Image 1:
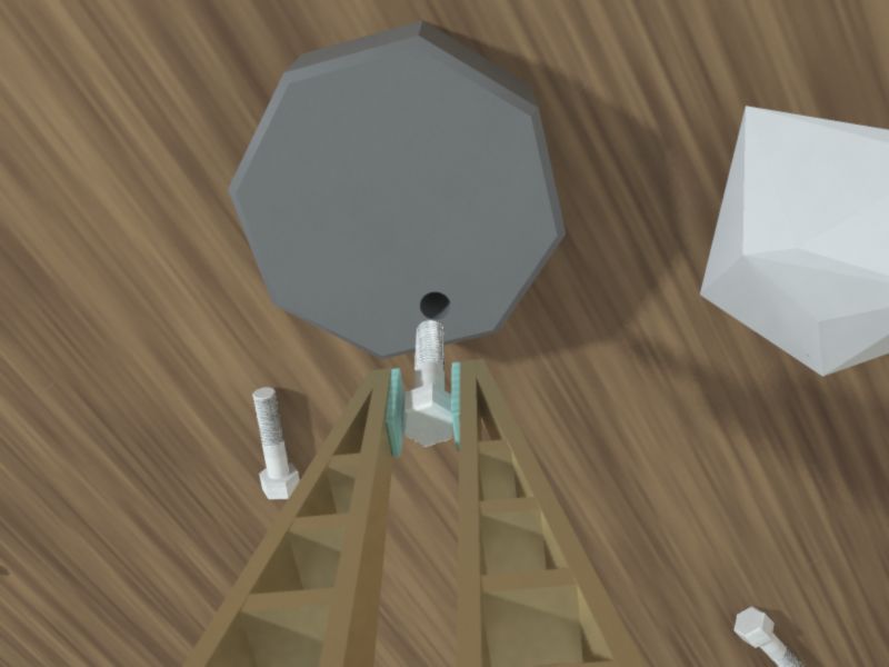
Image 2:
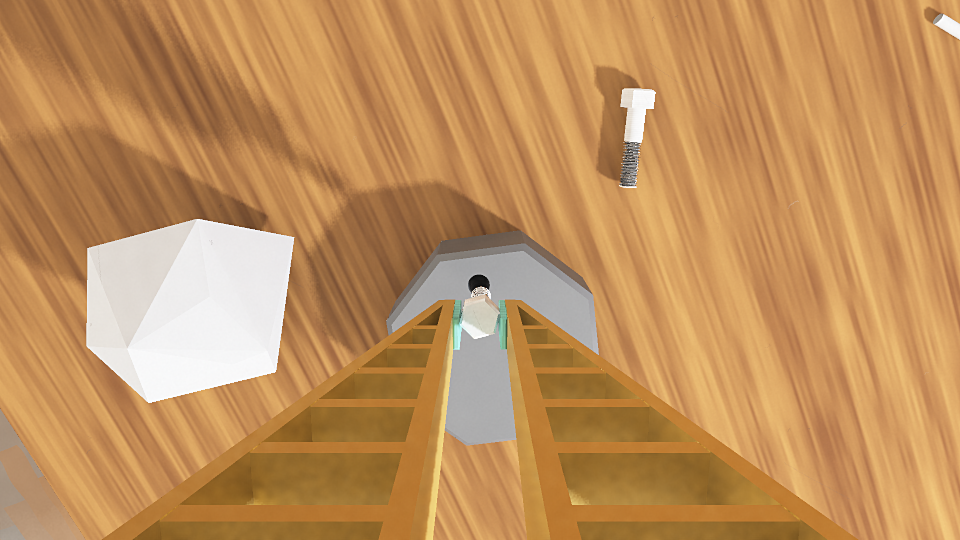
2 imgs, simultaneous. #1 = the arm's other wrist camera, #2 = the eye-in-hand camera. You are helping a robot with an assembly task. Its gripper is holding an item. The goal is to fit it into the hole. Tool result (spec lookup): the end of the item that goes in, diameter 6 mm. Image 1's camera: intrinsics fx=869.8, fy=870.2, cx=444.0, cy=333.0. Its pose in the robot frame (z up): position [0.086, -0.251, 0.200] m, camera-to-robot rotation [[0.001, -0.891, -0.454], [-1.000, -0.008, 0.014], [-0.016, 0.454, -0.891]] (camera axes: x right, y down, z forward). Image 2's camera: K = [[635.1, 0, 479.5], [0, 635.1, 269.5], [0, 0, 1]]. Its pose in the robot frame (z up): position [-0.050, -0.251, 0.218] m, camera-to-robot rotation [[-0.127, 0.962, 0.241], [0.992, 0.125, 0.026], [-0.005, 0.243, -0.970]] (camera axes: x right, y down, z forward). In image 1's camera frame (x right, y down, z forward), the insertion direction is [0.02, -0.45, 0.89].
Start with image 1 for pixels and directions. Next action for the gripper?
Tilt the item's back end 5.8° to the near side, pivoting on its tip. Move the item 1 mm right. Then slide it straight in.
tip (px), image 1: (430,331)
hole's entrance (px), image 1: (435,305)
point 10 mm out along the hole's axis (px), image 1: (434,325)
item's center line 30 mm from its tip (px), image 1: (428,420)
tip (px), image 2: (480,296)
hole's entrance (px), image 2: (478,285)
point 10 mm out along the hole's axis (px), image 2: (478,293)
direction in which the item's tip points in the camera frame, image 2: [0.01, -0.14, 0.99]
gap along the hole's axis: 12 mm
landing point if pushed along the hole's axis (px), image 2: (481,285)
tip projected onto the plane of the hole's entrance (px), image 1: (432,306)
